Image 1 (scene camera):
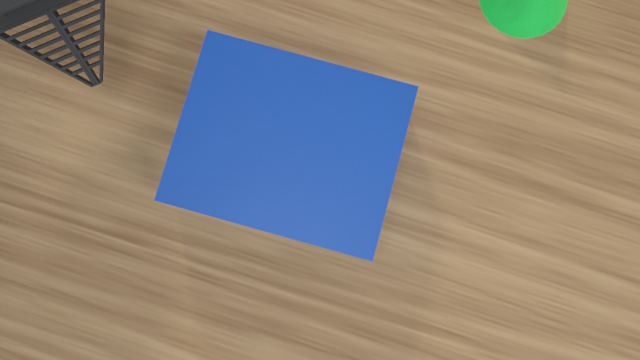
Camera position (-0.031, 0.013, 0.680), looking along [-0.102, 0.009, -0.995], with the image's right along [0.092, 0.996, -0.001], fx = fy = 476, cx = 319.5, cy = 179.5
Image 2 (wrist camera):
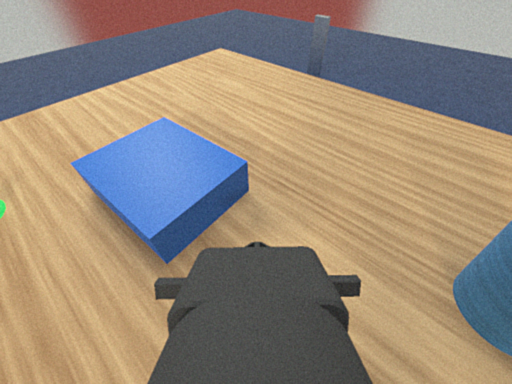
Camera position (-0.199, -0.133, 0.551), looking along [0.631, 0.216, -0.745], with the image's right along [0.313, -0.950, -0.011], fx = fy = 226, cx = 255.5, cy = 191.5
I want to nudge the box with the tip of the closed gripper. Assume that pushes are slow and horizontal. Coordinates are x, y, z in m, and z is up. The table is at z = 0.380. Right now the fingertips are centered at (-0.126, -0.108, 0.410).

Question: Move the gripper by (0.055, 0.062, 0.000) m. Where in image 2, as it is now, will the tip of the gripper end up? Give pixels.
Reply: (211, 173)

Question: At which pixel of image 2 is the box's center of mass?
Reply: (165, 177)

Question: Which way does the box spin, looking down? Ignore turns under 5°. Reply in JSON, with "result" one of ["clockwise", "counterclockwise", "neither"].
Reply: {"result": "counterclockwise"}
